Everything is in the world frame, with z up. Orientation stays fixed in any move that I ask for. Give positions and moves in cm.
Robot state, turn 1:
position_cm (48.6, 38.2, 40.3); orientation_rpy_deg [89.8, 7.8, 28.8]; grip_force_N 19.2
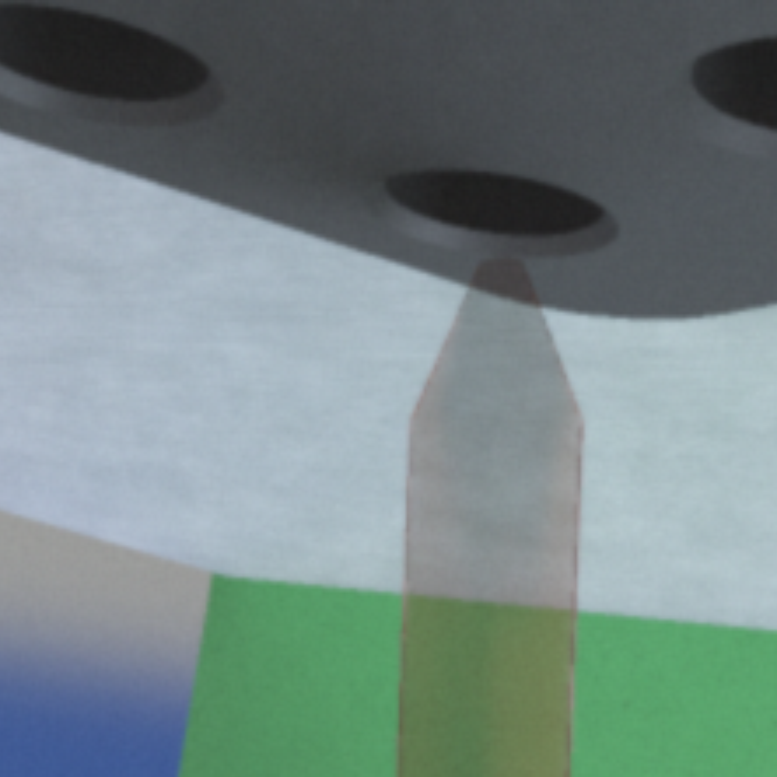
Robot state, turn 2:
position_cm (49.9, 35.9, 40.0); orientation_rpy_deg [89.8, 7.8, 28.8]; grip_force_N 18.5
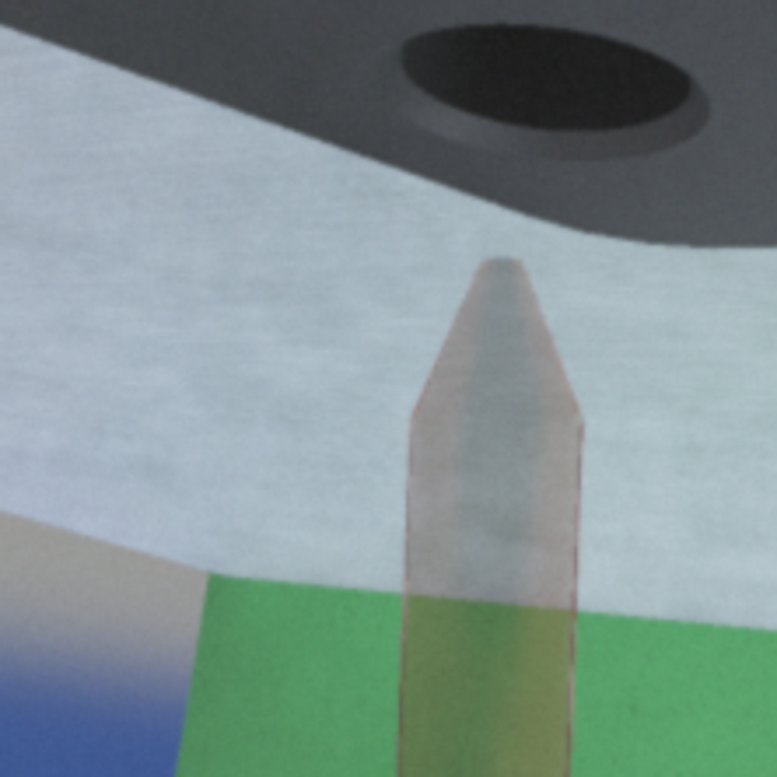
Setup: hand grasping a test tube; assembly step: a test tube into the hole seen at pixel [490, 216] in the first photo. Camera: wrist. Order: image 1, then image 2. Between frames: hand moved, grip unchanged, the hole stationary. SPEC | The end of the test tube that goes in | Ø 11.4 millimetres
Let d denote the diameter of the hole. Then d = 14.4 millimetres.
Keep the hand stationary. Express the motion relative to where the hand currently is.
(0.0, 0.0, 0.0)
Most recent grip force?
18.5 N
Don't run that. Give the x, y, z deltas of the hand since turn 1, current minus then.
(1.3, -2.3, -0.3)
